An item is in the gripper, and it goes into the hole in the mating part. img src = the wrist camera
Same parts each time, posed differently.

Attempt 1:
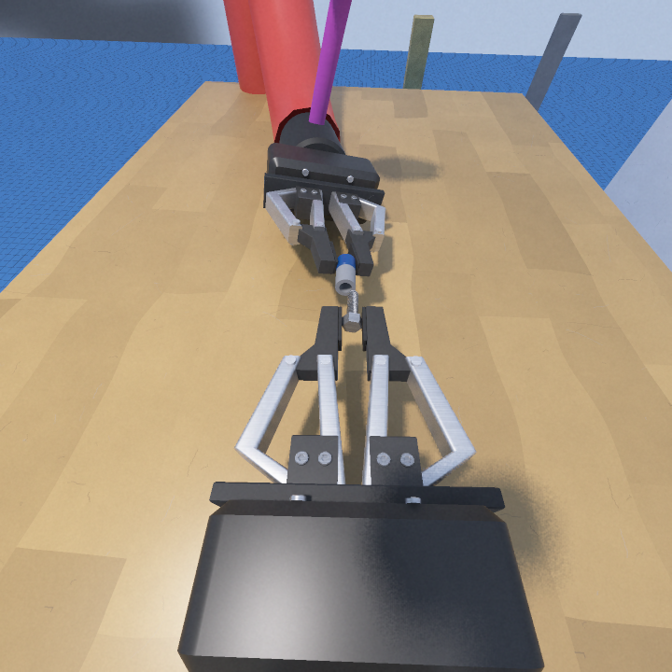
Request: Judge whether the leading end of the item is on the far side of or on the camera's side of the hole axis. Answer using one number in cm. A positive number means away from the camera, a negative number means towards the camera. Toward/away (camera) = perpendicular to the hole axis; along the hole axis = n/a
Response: 0.22
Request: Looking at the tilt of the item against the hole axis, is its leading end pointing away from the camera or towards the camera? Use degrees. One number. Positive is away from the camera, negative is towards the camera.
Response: -2.5
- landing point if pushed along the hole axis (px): (352, 290)

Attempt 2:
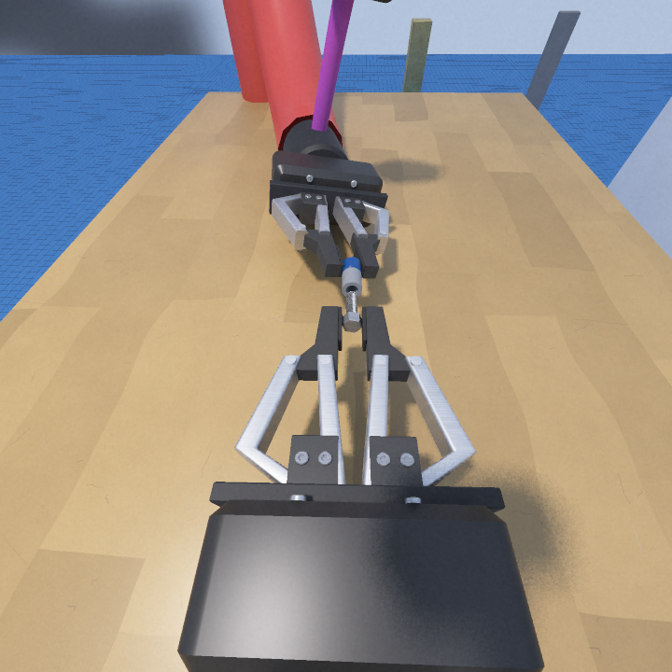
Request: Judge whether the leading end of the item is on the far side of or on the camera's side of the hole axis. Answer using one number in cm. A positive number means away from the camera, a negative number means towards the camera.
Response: -0.02
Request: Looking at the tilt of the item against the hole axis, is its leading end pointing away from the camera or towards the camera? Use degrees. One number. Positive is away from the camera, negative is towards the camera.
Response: -0.1
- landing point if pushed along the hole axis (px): (351, 290)

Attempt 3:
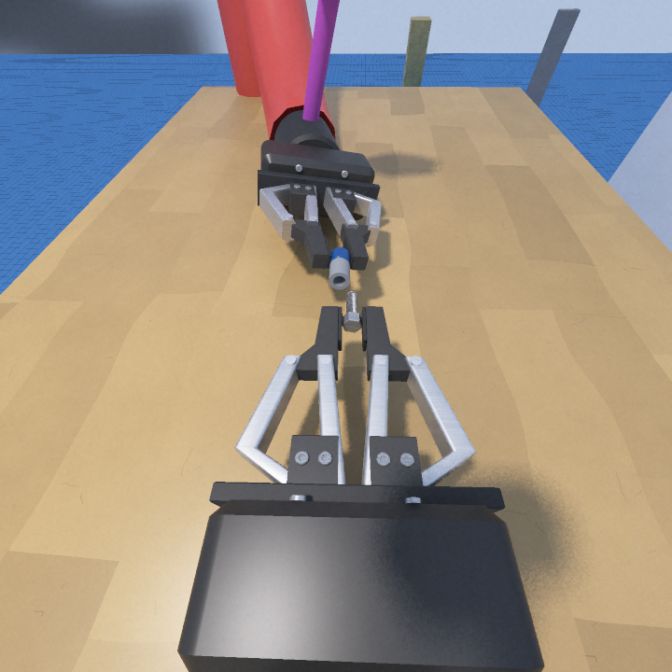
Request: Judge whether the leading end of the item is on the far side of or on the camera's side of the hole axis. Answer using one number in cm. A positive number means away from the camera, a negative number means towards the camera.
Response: 0.75
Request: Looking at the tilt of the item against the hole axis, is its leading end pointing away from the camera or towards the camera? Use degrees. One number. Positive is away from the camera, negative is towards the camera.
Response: 0.0
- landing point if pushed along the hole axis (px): (351, 292)

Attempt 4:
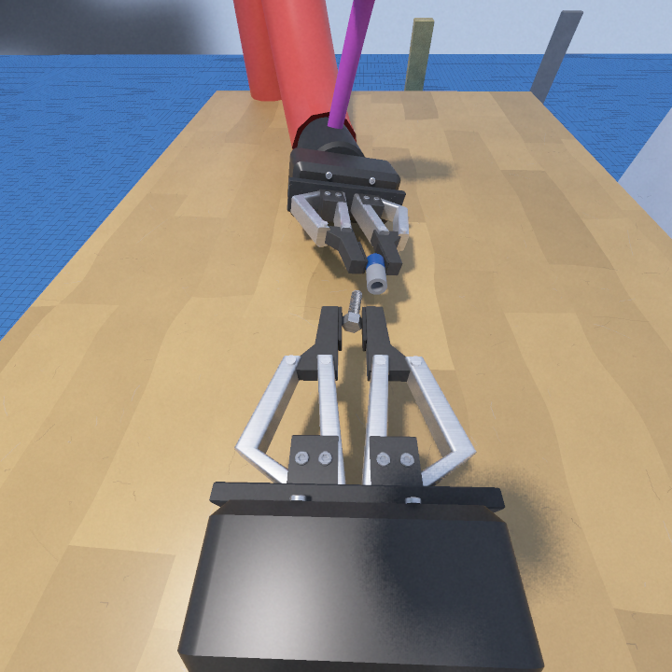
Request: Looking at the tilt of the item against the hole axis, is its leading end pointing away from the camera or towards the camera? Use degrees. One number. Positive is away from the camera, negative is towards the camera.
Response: -3.2
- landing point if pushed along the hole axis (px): (356, 286)
